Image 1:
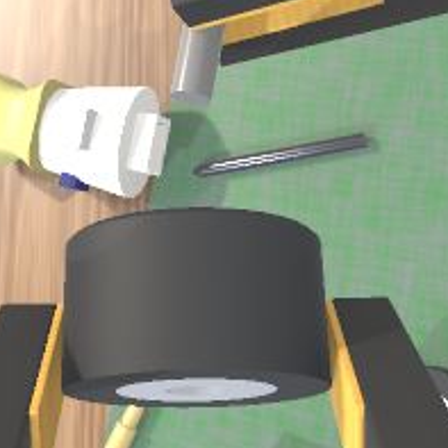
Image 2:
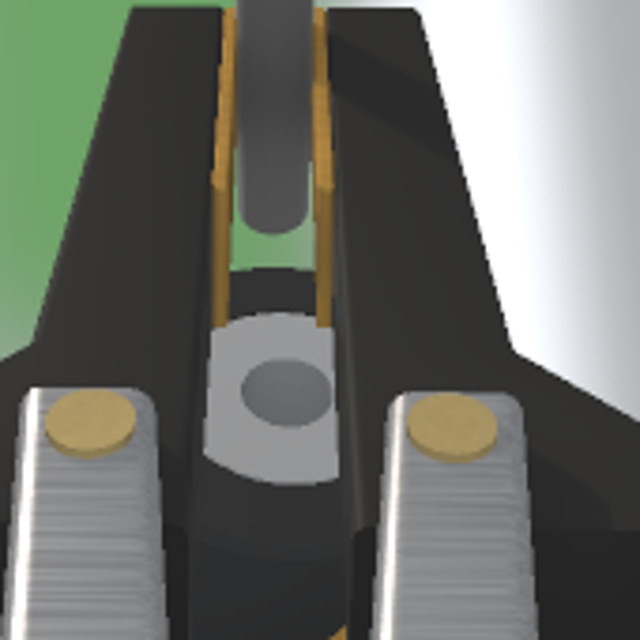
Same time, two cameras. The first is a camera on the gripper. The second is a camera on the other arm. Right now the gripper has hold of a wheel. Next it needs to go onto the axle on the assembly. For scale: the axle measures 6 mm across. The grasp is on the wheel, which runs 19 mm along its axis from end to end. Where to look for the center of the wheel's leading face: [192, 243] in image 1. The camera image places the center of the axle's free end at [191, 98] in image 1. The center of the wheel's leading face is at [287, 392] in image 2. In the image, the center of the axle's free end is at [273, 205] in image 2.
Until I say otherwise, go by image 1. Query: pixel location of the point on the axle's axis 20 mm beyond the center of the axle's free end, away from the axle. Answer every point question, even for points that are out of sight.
[165, 237]
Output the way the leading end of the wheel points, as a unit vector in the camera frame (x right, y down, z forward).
[-0.01, -0.90, 0.43]
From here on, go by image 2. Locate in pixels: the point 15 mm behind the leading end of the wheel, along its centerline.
[278, 523]
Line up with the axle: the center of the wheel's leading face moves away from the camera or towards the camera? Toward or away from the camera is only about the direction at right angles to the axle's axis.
Away
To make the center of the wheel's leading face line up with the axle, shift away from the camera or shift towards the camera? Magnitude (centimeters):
Away, 0.4 cm
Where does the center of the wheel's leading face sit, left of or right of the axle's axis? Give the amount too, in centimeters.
Right, 0.1 cm
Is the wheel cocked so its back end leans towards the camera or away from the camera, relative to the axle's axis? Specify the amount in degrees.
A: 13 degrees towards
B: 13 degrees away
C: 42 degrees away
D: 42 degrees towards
A
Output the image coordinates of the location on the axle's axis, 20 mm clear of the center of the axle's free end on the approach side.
[271, 355]
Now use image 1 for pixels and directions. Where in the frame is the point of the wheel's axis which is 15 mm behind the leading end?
[195, 356]
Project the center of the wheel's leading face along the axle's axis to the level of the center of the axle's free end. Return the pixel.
[217, 103]
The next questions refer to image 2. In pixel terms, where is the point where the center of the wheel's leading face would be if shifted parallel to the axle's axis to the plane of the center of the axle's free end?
[289, 240]
